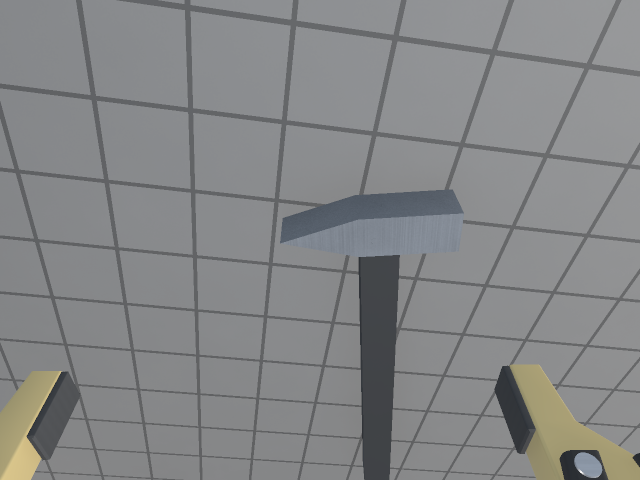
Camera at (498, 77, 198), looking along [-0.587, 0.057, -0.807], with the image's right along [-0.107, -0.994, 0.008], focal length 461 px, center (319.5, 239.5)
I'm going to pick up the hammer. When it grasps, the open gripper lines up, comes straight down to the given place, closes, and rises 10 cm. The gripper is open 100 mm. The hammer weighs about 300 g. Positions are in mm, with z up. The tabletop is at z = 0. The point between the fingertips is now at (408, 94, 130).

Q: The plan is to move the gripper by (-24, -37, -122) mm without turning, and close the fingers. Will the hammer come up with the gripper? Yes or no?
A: No
